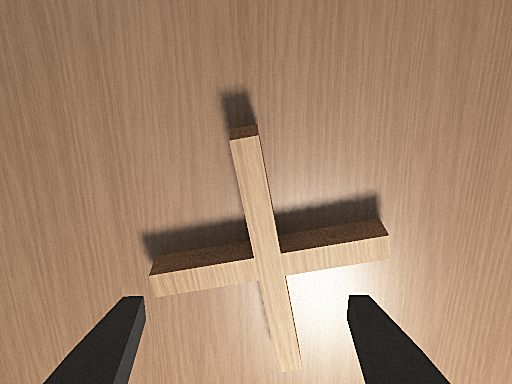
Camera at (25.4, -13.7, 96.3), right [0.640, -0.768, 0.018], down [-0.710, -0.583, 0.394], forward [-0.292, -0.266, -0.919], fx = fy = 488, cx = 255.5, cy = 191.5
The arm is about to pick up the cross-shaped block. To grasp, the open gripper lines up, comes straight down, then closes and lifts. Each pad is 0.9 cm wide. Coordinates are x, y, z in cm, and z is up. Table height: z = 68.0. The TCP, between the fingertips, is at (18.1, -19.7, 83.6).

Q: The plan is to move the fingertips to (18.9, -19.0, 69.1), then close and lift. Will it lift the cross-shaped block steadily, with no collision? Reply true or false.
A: true

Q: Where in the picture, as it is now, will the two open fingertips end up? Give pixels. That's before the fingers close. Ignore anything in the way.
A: (189, 139) and (300, 139)

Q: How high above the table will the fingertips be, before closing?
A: 1.1 cm
